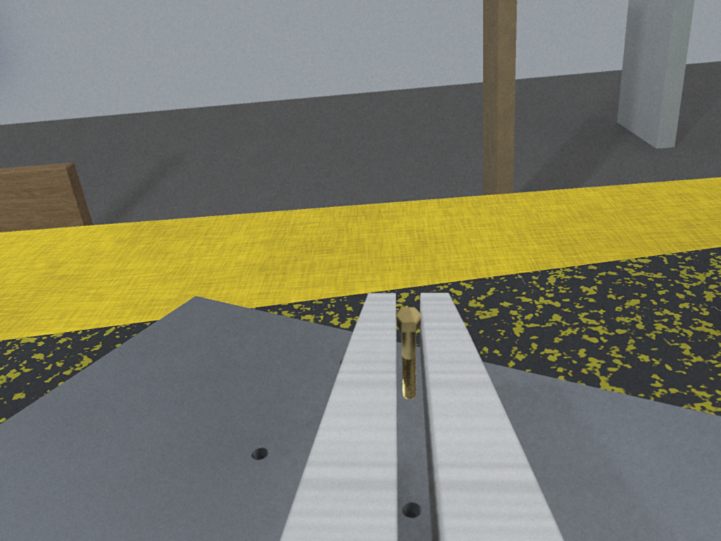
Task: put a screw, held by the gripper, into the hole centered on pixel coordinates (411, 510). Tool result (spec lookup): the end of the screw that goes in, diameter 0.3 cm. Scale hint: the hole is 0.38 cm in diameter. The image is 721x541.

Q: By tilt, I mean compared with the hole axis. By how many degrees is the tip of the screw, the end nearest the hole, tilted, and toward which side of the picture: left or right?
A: 2° to the left
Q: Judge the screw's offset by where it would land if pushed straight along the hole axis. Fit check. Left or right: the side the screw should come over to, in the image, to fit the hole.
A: Left
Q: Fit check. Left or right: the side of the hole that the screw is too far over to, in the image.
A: Right
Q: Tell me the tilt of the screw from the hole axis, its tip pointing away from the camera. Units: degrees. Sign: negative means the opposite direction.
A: +13
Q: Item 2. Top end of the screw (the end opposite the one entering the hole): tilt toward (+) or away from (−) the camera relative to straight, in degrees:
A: 13°
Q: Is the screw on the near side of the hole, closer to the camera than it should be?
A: No
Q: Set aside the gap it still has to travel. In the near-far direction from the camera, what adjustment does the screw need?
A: Move it nearer the camera.
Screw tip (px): (409, 394)
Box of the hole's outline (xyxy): [401, 502, 421, 518]
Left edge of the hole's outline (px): (401, 510)
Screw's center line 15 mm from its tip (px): (408, 346)
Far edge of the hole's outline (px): (411, 502)
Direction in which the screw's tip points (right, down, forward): [0.06, 0.77, 0.64]
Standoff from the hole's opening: 11.2 mm
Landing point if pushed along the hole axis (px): (412, 434)
